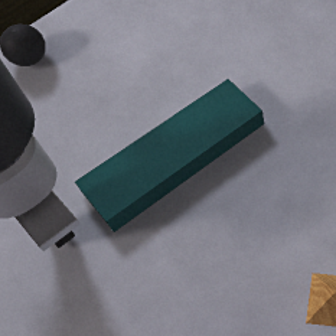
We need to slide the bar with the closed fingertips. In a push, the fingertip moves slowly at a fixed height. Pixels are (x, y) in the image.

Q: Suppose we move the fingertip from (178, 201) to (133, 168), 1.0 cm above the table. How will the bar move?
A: It slides, and turns clockwise by about 30° (seen from above).
